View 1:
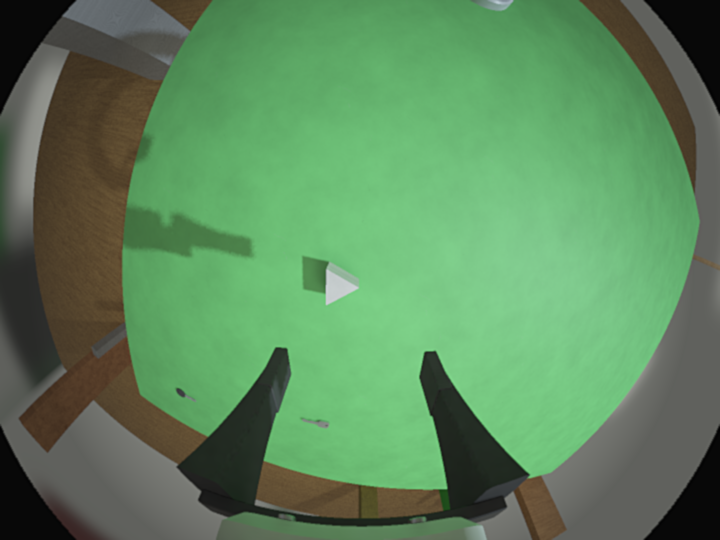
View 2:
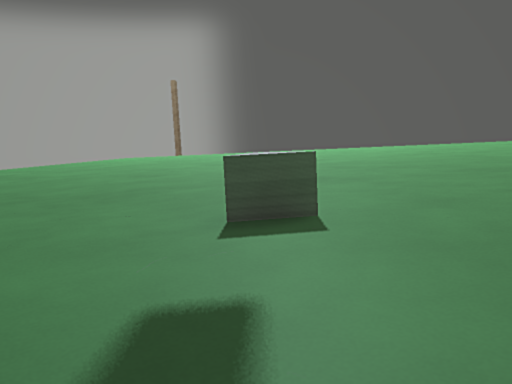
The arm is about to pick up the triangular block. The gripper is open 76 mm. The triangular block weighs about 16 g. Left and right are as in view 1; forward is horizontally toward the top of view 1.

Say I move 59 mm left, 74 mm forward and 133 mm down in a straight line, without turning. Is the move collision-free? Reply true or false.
true
